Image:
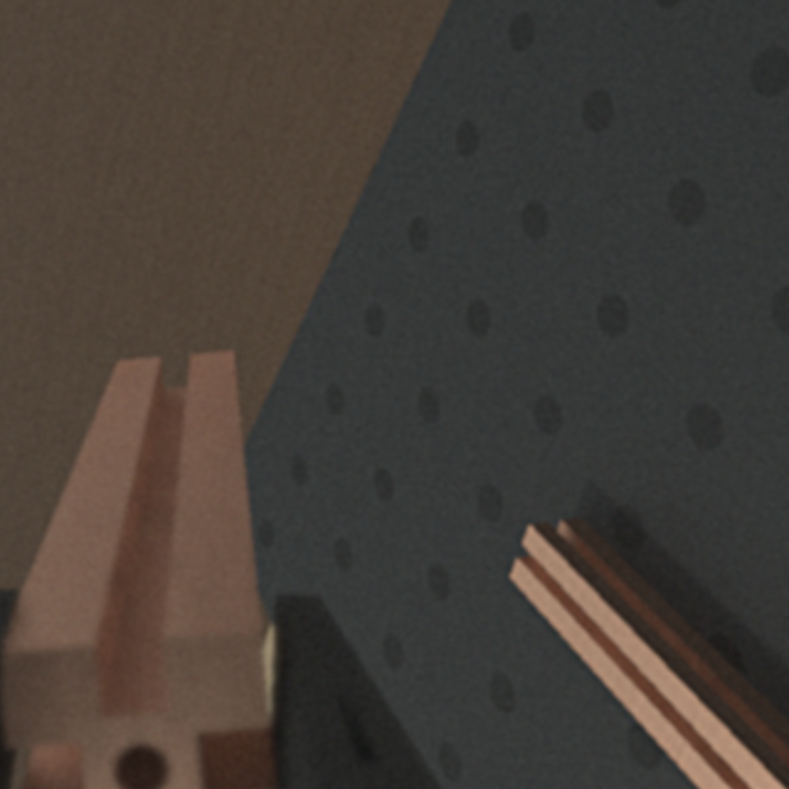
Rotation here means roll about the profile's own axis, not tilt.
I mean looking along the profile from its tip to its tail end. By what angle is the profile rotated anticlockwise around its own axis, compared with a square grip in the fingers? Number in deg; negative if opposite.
-7
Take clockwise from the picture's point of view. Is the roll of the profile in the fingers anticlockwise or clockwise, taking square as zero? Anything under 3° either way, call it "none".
anticlockwise
